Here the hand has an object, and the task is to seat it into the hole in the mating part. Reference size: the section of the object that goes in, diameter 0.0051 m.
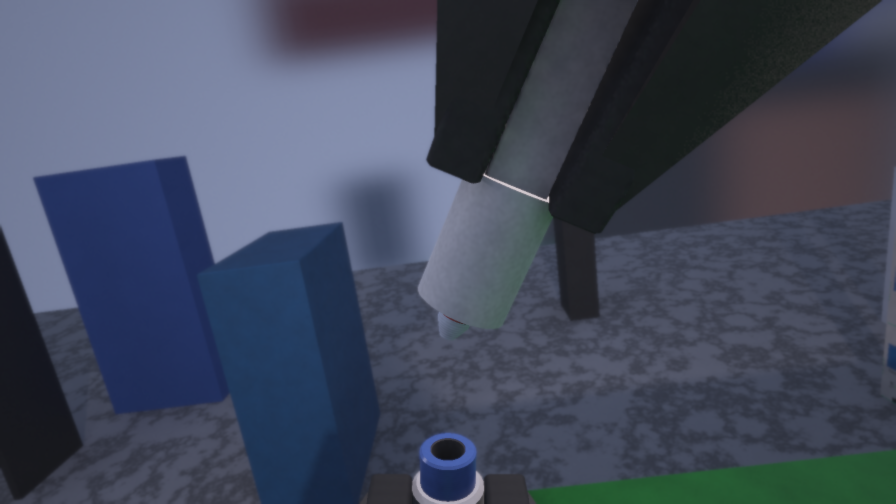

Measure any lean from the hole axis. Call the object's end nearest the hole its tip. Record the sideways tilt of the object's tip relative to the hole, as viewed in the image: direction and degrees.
Left, 22°
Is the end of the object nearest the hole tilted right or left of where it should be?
left
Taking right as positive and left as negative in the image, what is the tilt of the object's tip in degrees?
-22°
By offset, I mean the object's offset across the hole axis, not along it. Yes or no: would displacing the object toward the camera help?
No
